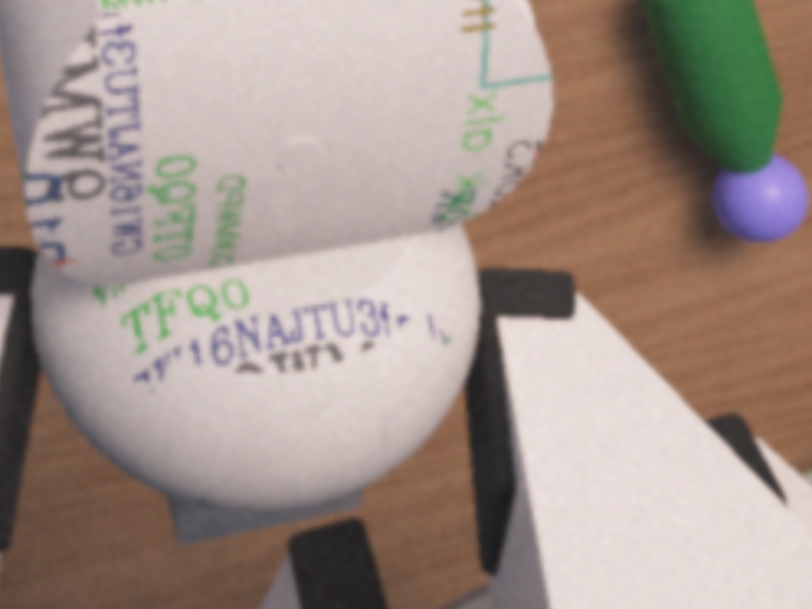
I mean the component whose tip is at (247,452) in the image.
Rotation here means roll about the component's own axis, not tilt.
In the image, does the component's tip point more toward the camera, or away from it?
away
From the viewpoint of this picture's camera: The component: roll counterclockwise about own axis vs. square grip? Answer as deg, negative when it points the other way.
16.0
